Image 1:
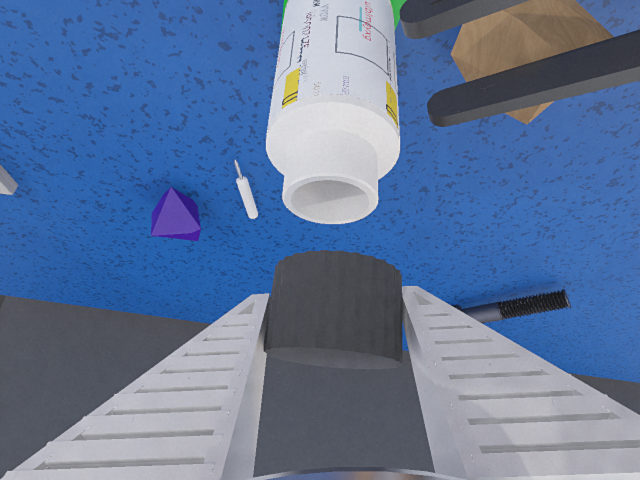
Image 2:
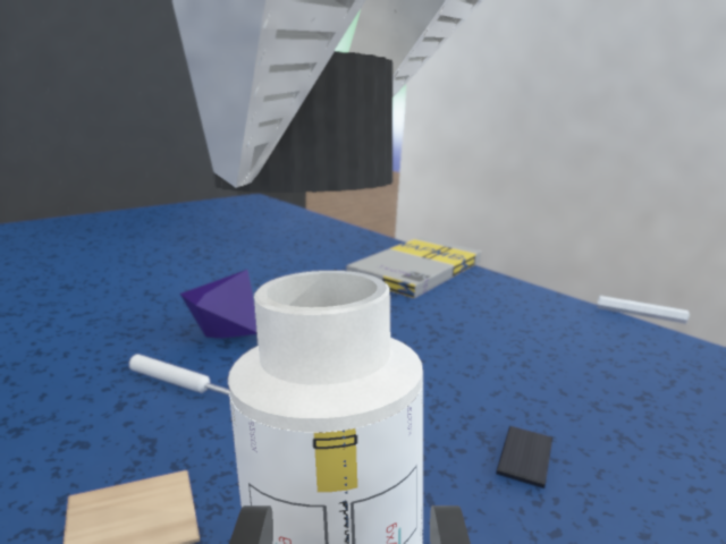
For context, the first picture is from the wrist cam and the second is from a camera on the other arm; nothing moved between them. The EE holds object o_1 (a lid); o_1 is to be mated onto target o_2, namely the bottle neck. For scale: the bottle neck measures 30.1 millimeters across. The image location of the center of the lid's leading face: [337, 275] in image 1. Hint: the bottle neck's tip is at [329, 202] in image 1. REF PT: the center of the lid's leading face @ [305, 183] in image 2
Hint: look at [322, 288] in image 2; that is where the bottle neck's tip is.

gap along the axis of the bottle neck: 24 mm
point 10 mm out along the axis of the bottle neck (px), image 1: [328, 231]
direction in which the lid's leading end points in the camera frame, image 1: [0.09, -0.90, 0.42]
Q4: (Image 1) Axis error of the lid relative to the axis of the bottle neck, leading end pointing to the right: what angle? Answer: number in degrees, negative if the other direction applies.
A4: 2
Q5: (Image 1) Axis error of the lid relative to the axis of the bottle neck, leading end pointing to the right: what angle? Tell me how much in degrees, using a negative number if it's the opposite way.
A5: 2
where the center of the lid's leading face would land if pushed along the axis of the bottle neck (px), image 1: [340, 204]
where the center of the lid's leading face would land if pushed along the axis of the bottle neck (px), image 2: [311, 292]
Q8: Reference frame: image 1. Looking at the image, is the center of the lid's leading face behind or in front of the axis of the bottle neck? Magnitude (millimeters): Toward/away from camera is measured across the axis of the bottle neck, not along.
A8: behind, 1 mm
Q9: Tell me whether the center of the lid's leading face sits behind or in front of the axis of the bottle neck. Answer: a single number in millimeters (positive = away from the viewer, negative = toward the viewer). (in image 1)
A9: 1
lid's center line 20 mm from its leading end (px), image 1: [332, 346]
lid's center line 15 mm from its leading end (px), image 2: [302, 108]
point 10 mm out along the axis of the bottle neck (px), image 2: [320, 245]
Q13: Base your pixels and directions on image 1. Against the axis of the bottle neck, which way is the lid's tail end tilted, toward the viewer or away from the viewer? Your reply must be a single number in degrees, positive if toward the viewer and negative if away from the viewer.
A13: 0
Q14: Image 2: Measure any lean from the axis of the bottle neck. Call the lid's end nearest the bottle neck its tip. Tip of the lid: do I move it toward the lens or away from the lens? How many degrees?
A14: Away from the lens, 2°
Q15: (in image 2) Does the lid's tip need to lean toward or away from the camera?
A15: It needs to lean away from the camera.
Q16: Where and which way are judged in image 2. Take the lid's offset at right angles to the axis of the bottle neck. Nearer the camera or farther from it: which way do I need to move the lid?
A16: Farther from it.
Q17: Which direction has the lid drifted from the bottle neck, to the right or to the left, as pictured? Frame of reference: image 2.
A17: It has drifted to the left.
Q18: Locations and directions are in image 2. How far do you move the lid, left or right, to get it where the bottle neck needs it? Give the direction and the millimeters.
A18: 2 mm right
